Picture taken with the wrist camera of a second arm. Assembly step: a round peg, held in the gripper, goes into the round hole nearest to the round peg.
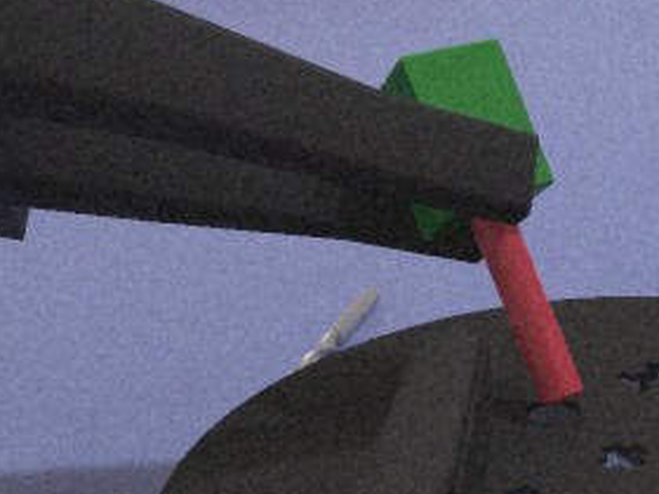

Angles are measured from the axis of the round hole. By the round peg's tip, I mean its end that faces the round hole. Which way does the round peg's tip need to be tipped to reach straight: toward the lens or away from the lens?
Away from the lens, by 26°.
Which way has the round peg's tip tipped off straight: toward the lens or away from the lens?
Toward the lens, by 26°.
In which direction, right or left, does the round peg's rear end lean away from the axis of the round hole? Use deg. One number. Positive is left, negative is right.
18
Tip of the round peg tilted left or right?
Right
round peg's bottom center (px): (564, 400)
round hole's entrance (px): (551, 409)
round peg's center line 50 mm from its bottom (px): (459, 138)
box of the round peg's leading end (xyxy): [547, 393, 581, 407]
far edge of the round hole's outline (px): (550, 397)
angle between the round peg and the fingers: 61 deg
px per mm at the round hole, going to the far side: 2.4
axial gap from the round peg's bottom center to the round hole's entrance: 3 mm
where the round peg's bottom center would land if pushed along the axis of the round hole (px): (565, 415)
